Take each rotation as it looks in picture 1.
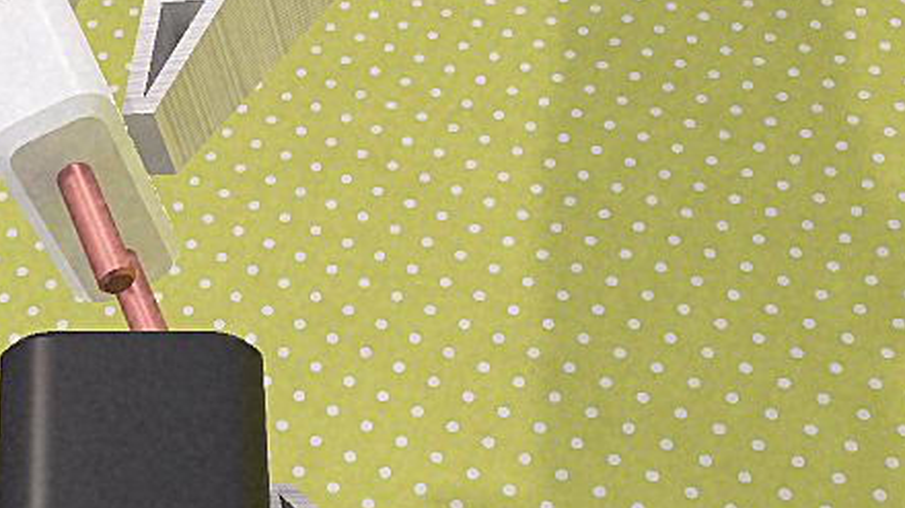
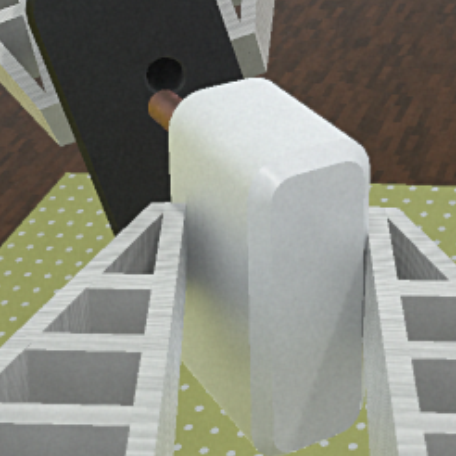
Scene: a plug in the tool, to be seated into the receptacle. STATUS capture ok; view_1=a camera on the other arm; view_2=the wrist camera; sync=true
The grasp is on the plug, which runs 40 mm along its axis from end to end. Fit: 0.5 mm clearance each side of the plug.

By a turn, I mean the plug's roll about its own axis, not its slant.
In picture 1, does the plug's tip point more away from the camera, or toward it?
Toward
